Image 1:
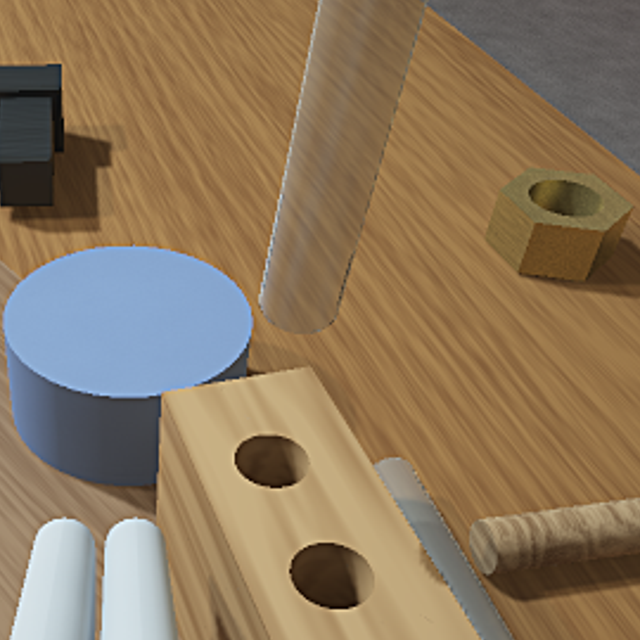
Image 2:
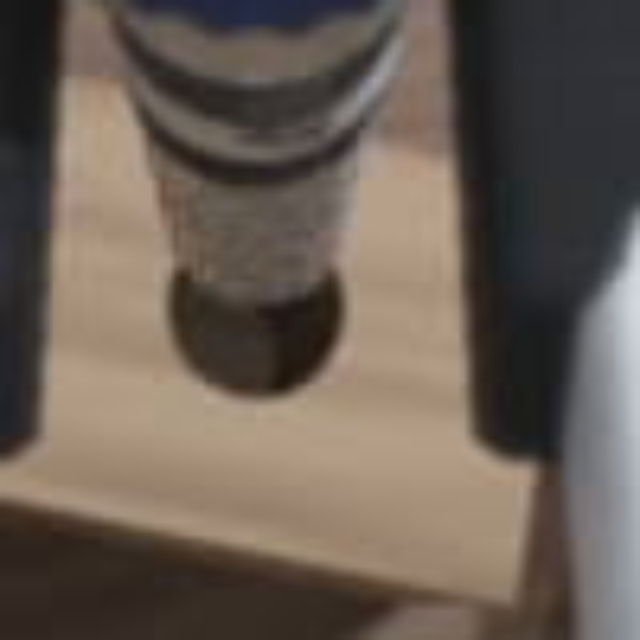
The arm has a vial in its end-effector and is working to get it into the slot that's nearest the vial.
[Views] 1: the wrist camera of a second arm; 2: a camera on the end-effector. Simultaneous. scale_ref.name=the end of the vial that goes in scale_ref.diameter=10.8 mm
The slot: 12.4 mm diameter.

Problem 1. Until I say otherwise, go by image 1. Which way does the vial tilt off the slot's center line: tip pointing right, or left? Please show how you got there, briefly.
Tip at (297, 310)
30 mm back along its center line: (346, 109)
If it were straight, that would be at (331, 97)
The difference has a component of 16.0 px right
At about 8.91 px/mm, that's 16.0 / 8.91 = 1.8 mm
Its back end leans asin(1.8 / 30) = 3° that way, so its tip points left
=> left
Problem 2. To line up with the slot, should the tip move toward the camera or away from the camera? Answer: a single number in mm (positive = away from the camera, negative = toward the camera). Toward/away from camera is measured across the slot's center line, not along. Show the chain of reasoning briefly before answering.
Tip at (297, 310), slot at (271, 460)
Gap along the axis ≈ 33.4 mm
Pushed straight in, it lands at (269, 477)
Its miss has a component of 17.4 px toward the camera
Scale that way ≈ 4.35 px/mm
Offset = 17.4 / 4.35 = 4.0 mm
=> 4.0
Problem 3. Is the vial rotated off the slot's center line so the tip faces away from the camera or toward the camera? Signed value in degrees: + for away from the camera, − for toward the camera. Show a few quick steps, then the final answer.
If it were straight, the vial would be seen about 54° from end-on
It's seen about 50° from end-on
Its back end leans 54 - 50 = 4° toward the camera, so its tip points away from the camera
=> 4
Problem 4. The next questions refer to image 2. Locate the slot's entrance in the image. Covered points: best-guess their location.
(256, 306)
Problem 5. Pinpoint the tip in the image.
(255, 211)
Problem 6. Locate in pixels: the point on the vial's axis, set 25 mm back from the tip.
(255, 150)
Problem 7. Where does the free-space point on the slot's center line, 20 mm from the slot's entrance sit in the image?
(286, 277)
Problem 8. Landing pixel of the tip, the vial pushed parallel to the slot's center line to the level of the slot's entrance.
(209, 270)
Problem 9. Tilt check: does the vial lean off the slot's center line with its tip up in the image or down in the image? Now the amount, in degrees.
0°
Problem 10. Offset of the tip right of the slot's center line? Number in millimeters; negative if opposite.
-3.2
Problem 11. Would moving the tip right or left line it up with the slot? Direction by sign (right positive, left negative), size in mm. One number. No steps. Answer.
3.2
